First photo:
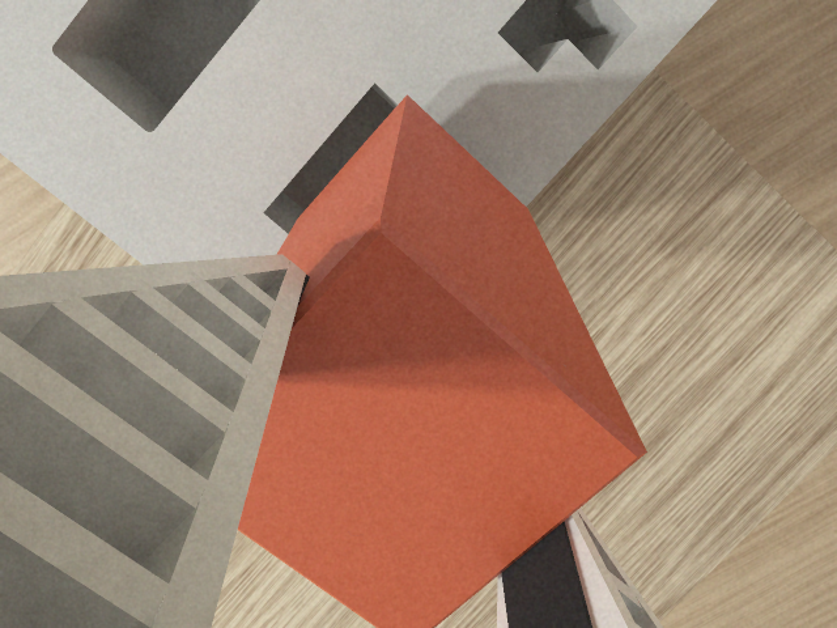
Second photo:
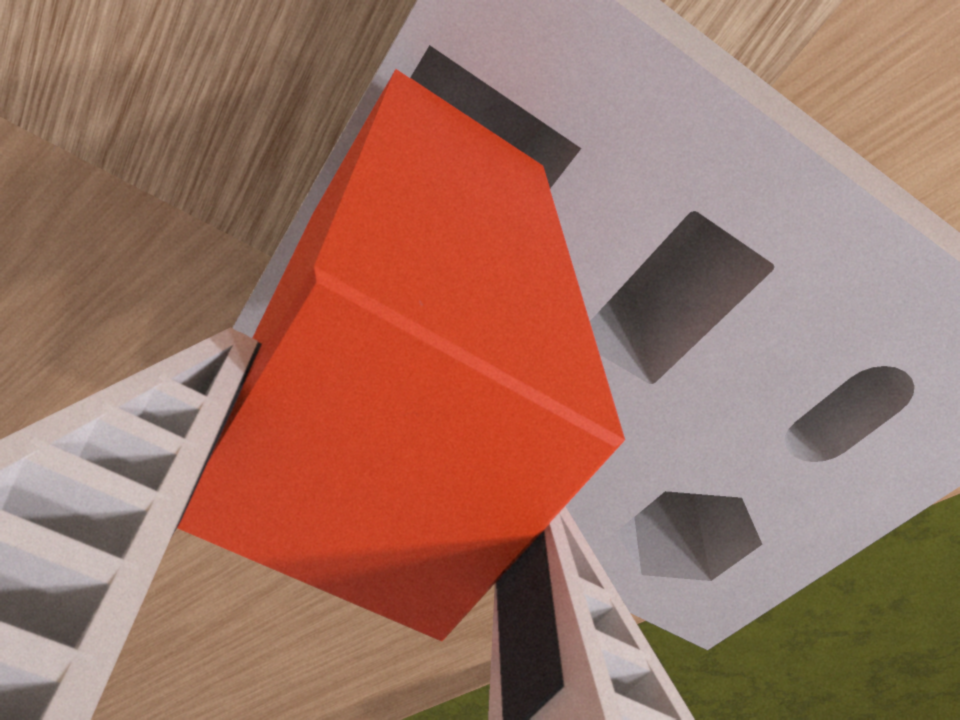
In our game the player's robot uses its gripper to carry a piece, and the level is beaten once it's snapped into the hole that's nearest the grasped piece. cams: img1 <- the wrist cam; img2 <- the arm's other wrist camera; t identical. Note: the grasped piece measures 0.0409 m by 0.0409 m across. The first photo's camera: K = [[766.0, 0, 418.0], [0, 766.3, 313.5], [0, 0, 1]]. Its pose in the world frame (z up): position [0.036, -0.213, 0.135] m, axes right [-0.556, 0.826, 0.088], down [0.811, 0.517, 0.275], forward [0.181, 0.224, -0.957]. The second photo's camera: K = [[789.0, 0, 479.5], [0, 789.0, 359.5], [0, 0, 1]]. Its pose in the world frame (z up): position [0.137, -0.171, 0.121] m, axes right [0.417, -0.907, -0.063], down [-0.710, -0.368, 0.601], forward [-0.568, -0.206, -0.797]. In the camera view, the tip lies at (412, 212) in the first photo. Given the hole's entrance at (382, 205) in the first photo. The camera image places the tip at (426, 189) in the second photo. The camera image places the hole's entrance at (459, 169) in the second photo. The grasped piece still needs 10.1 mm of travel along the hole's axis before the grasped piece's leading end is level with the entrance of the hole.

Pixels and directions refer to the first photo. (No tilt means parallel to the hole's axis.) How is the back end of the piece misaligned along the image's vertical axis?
Tilted down
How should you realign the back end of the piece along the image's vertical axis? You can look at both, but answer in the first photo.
Tilt it up
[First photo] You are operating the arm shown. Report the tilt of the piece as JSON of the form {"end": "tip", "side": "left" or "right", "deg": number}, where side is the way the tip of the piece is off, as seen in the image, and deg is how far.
{"end": "tip", "side": "right", "deg": 6}
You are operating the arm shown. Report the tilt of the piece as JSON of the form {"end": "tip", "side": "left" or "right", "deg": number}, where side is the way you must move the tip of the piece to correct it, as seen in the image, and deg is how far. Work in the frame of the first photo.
{"end": "tip", "side": "left", "deg": 6}
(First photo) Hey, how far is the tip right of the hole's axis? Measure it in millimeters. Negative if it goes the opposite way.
7
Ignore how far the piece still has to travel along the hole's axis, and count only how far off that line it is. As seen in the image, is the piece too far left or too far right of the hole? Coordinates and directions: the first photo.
Too far right
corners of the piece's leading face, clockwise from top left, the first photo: (407, 100), (522, 208), (417, 313), (304, 216)
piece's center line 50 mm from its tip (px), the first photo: (408, 278)
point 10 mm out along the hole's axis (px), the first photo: (383, 211)
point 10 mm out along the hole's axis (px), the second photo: (455, 186)
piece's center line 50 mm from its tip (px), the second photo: (415, 271)
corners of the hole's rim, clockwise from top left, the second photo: (429, 44), (581, 148), (484, 274), (343, 190)
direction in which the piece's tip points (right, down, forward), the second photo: [-0.02, -0.50, 0.87]
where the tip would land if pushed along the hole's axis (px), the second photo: (430, 172)
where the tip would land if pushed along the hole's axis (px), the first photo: (409, 206)
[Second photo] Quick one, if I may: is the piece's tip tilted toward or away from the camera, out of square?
Away
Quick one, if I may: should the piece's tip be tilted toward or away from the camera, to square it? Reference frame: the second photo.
Toward
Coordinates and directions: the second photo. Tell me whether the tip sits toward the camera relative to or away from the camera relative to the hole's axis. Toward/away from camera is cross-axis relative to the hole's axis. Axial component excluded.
away
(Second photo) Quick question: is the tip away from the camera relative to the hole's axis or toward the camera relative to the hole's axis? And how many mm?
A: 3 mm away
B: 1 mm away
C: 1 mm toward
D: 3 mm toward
A
